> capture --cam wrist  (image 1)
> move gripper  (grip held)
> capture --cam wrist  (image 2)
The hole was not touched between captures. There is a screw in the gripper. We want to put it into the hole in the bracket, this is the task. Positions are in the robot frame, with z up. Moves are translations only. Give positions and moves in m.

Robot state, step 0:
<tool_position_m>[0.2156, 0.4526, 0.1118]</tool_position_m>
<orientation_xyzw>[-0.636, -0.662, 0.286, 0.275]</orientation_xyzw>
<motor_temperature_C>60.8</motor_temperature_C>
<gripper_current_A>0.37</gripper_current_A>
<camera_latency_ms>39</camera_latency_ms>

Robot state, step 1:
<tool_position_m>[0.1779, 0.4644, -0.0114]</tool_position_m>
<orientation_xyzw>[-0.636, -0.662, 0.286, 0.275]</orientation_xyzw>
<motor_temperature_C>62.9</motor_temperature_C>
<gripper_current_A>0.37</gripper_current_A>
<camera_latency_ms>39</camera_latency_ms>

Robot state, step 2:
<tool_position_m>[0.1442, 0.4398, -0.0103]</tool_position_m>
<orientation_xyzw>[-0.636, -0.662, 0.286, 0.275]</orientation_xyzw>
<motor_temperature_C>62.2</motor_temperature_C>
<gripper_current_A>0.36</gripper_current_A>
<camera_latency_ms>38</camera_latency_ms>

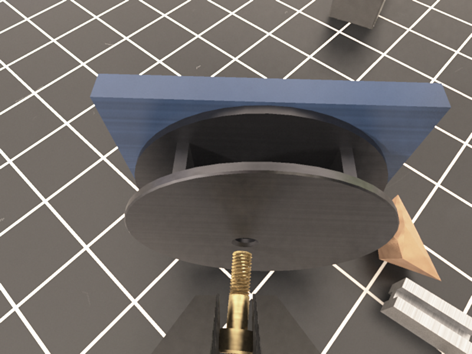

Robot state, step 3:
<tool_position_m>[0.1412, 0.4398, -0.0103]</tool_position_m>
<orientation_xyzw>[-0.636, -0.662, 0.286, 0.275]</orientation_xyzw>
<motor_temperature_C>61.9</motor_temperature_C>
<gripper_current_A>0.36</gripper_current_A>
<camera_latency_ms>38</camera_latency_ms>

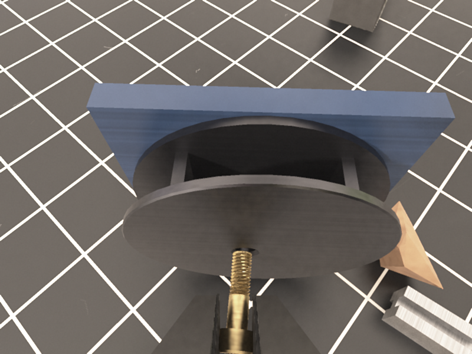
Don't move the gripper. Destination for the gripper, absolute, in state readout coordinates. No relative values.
[0.1412, 0.4398, -0.0103]
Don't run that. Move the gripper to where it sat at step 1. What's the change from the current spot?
[0.0367, 0.0246, -0.0011]
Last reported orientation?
[-0.636, -0.662, 0.286, 0.275]
